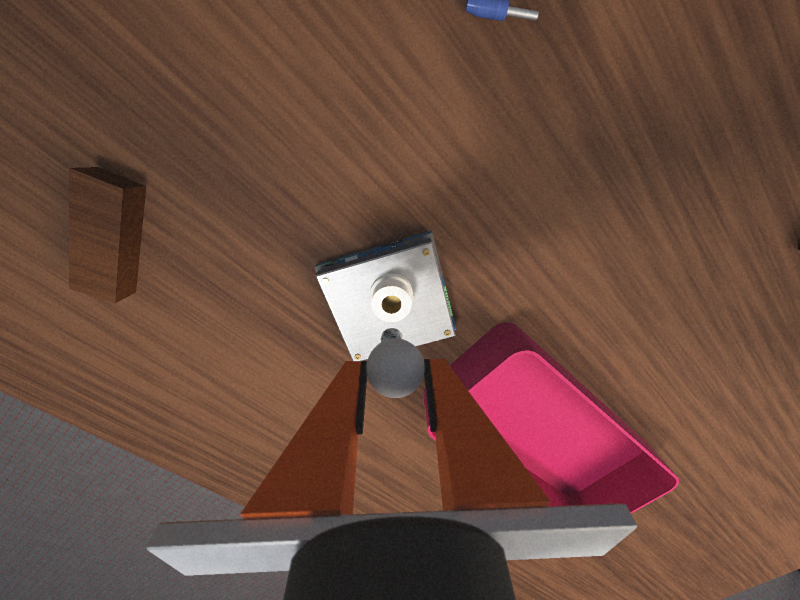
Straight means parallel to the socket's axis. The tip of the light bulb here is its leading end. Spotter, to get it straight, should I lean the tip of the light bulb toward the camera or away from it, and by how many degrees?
Toward the camera, 2°
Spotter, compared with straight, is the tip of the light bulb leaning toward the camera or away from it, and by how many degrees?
Away from the camera, 2°
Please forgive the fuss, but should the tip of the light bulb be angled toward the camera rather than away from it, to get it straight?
Yes
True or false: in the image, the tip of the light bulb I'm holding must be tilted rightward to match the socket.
True
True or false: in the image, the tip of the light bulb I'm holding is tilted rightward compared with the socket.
False
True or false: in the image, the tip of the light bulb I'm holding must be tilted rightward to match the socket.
True
